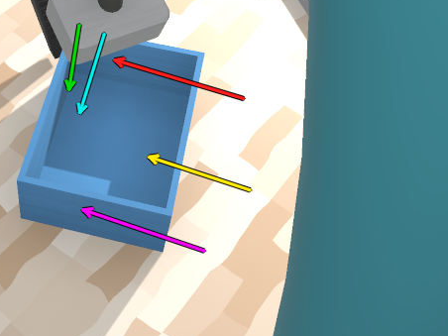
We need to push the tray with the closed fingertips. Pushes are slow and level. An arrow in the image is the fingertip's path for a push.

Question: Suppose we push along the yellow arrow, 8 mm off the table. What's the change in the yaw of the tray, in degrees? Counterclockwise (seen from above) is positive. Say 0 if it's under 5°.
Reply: 0
